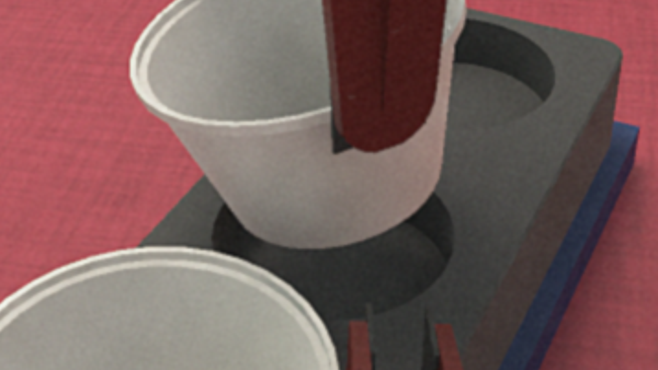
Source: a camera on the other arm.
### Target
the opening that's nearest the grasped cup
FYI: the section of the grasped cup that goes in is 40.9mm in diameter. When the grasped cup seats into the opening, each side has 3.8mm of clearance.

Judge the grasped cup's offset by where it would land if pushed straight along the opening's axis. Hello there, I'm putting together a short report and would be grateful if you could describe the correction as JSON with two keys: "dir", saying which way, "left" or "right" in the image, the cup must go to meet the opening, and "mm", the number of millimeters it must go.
{"dir": "left", "mm": 1}

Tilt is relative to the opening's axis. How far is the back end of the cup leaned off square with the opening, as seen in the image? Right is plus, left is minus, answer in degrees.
-11°

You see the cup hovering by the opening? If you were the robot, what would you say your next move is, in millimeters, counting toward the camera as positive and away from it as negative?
-1 mm

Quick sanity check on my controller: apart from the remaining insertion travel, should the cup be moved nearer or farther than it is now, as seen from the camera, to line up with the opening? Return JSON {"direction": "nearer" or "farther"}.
{"direction": "farther"}

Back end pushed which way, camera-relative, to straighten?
Toward the camera.

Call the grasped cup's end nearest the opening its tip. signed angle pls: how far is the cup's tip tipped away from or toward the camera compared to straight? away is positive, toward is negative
-2°
